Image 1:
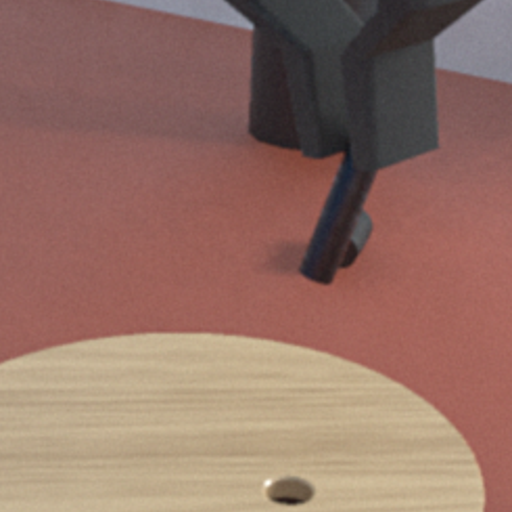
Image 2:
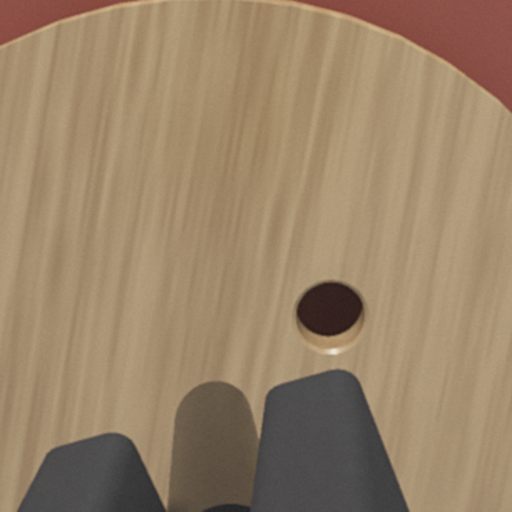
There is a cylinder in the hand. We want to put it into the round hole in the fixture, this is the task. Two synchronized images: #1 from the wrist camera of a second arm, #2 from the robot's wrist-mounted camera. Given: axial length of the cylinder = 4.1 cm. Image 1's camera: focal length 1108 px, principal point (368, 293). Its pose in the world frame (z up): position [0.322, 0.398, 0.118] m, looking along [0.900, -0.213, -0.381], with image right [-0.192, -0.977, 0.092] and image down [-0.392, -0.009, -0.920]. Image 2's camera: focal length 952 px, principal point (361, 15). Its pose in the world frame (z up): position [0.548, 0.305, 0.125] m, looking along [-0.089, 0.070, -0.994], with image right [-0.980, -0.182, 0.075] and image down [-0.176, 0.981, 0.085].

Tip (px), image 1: (315, 275)
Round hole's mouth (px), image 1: (289, 490)
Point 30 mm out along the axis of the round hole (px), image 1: (298, 369)
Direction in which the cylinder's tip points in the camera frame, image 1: [-0.37, 0.86, 0.35]
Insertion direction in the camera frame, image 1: [-0.09, 0.92, 0.38]
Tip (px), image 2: (213, 421)
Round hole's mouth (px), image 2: (330, 317)
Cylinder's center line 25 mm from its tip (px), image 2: (219, 494)
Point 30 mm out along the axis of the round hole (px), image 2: (341, 414)
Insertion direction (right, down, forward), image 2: [-0.08, -0.09, 0.99]
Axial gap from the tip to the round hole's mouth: 45.2 mm
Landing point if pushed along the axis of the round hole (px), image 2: (236, 271)
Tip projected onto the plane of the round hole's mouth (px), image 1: (301, 453)

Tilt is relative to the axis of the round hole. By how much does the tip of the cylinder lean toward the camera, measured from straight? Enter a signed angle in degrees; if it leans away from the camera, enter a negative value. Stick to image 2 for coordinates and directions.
-15.4°

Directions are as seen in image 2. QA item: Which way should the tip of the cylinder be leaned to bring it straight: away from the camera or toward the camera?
The tip should be leaned 15.4° toward the camera.

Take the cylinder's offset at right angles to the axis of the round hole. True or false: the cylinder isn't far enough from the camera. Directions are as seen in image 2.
True
